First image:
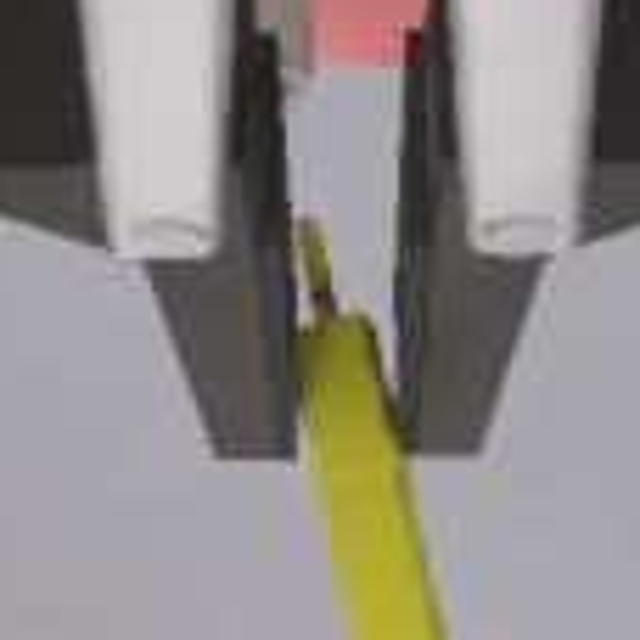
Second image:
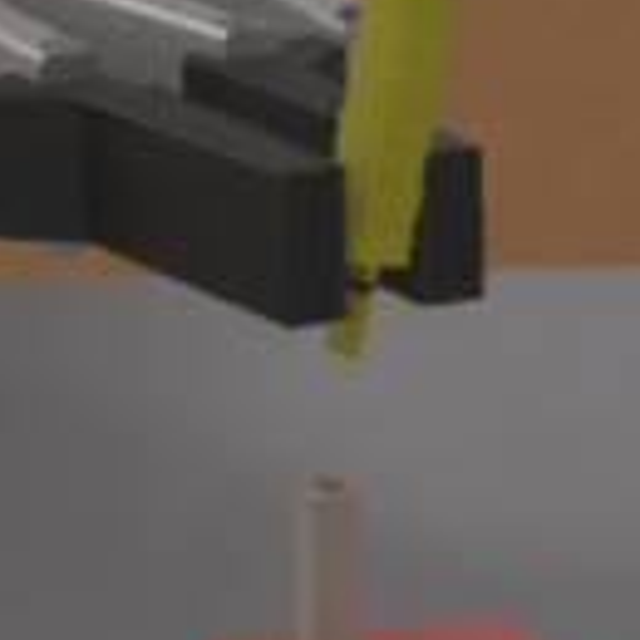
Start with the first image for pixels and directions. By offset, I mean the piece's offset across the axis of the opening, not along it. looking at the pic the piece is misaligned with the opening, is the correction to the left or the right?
to the left
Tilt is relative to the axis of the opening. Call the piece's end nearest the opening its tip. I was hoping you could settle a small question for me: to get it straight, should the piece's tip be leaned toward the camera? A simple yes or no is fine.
No
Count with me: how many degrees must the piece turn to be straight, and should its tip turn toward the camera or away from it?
2 degrees, away from the camera.
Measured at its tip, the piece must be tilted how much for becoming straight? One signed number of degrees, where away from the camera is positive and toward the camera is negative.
+2°
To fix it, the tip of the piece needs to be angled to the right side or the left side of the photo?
It needs to be angled to the right side.
